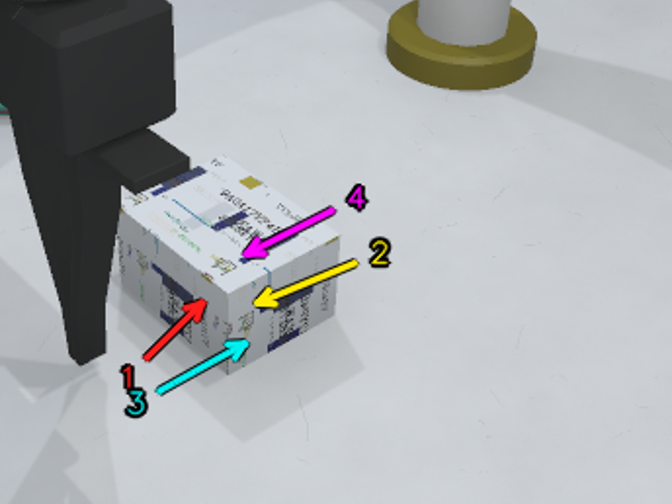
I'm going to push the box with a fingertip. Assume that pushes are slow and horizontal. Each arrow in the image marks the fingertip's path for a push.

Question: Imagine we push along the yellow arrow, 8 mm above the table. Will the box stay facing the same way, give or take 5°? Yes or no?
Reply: No
